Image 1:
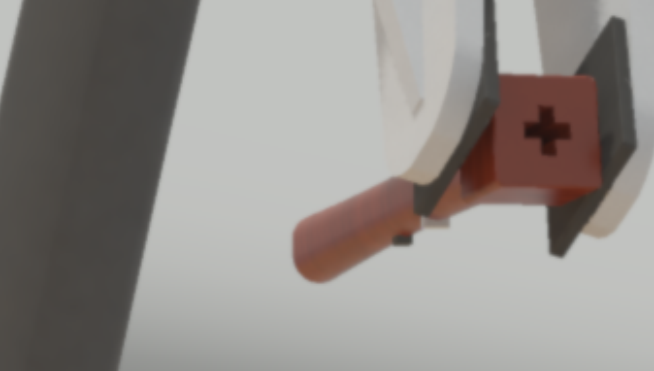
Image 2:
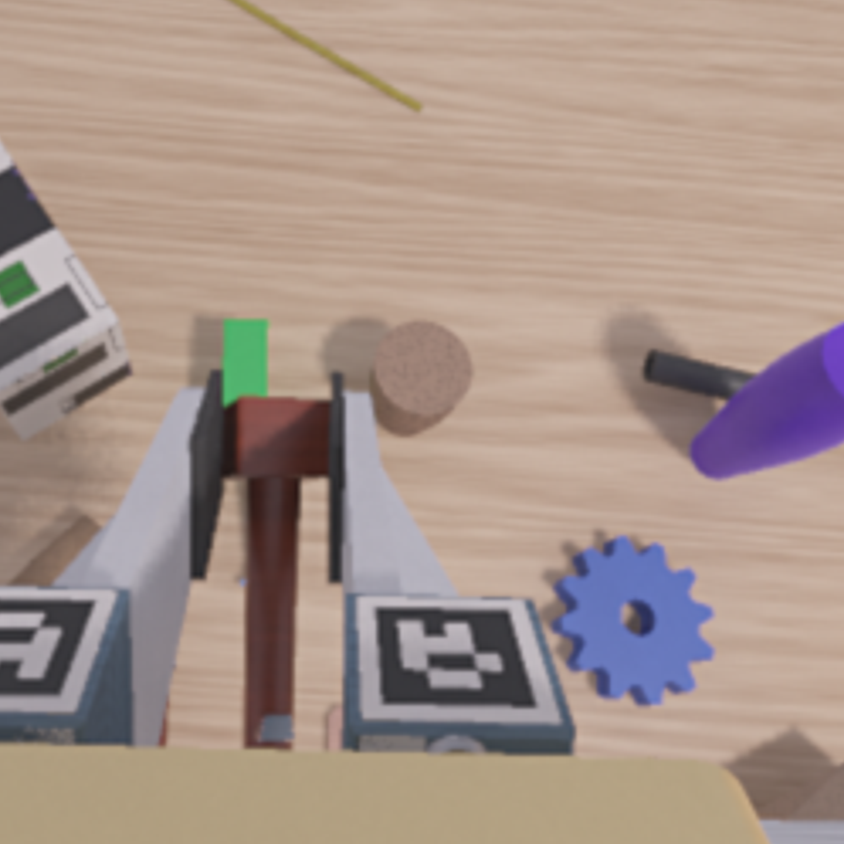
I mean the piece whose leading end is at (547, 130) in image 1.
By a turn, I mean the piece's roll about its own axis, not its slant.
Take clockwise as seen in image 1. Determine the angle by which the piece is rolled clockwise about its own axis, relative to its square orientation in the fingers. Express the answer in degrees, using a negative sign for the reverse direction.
-16

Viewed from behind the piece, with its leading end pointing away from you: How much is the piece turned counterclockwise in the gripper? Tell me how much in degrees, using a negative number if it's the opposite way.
-16

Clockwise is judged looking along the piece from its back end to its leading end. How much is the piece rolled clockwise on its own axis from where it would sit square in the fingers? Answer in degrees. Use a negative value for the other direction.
16
